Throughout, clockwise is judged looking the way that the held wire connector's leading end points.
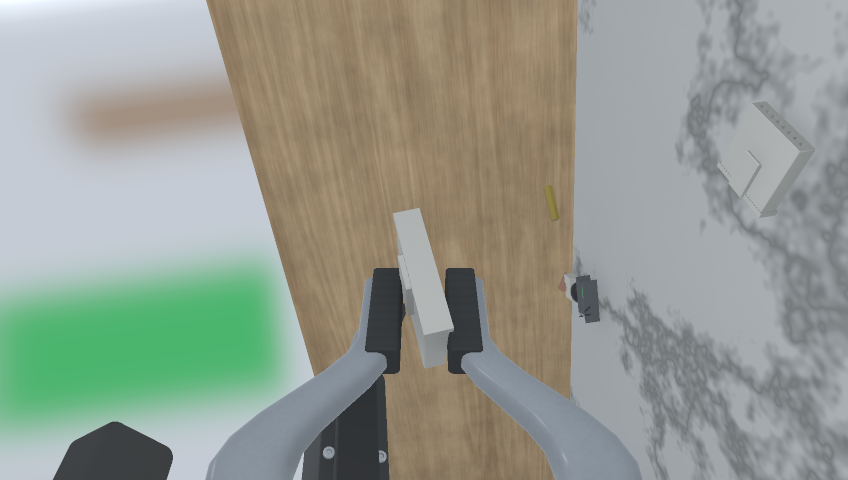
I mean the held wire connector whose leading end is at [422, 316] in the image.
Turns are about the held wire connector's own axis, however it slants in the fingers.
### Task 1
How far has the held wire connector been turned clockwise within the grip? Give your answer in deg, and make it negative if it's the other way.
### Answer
-14
